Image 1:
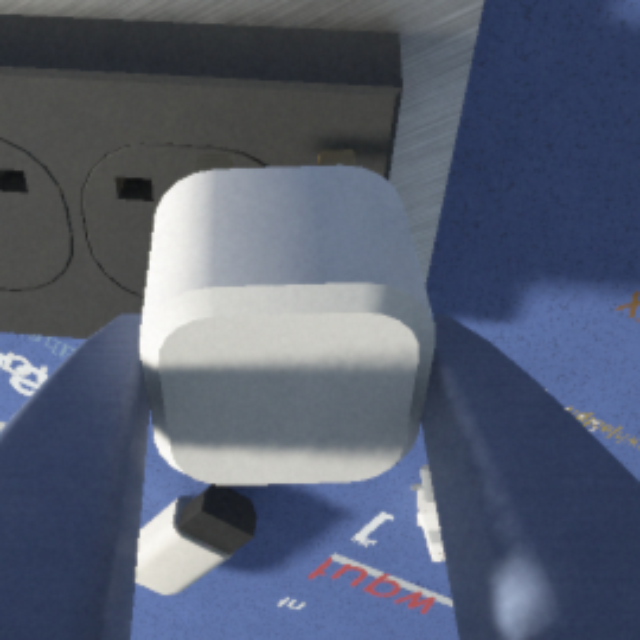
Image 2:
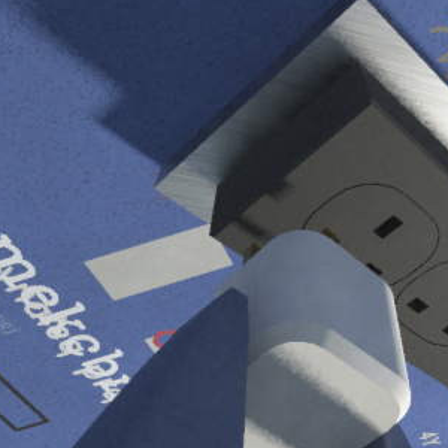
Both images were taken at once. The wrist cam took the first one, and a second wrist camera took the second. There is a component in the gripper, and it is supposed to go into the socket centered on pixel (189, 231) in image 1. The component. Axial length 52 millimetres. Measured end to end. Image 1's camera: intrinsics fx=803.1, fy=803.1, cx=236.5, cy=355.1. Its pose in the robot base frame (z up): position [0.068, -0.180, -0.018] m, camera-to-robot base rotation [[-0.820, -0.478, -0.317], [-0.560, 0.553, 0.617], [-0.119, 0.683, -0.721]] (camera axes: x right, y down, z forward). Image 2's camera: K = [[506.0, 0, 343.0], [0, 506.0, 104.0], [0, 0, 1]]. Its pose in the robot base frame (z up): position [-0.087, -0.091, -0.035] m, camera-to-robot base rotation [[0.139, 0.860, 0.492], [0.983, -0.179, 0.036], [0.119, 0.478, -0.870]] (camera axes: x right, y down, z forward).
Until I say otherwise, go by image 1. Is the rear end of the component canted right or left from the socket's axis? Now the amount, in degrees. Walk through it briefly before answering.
Tip at (275, 204)
50 mm back along its center line: (286, 396)
If it were straight, that would be at (245, 392)
The difference has a component of 40.5 px right
At about 6.82 px/mm, that's 40.5 / 6.82 = 5.9 mm
Its rear end leans asin(5.9 / 50) = 7° that way, so its tip points left
So: right, 7°

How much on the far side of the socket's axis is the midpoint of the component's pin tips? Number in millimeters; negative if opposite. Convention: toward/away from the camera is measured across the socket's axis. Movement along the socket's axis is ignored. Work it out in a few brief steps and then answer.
Image 1: tip at (275, 204), socket at (189, 231)
Image 2: tip at (304, 252), socket at (370, 240)
Let g be the gap along the axis, d the offset away from image 1's camera, and s the offset to the right in image 1
s ≈ 15.5 mm
In image 1 it looks -9.5 mm out along the axis: 0.59 g + 0.81 d - 0.06 s = -9.5
In image 2 it looks -0.9 mm out along the axis: 0.71 g - 0.25 d - 0.67 s = -0.9
Solving: g = 7.7 mm, d = -16.2 mm
So: -16.2

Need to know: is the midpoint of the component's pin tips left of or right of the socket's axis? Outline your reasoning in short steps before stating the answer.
Tip at (275, 204), socket at (189, 231)
Gap along the axis ≈ 7.7 mm
Pushed straight in, it lands at (278, 183)
Its miss has a component of 76.1 px right
Scale that way ≈ 4.9 px/mm
Offset = 76.1 / 4.9 = 15.5 mm
So: right
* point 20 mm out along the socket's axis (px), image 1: (172, 290)
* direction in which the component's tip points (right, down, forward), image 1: [0.00, -0.69, 0.72]
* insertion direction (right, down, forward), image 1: [0.12, -0.68, 0.72]
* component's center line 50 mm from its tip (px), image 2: (299, 405)
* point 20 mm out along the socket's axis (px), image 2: (382, 288)
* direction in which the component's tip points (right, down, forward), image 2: [-0.04, -0.40, 0.92]
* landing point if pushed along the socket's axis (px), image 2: (303, 234)

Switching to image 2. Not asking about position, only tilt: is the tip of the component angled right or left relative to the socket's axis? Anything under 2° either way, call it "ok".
right

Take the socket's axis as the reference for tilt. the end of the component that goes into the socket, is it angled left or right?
right

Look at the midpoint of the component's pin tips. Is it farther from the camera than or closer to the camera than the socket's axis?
closer

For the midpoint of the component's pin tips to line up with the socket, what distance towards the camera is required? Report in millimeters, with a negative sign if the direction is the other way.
-7.1
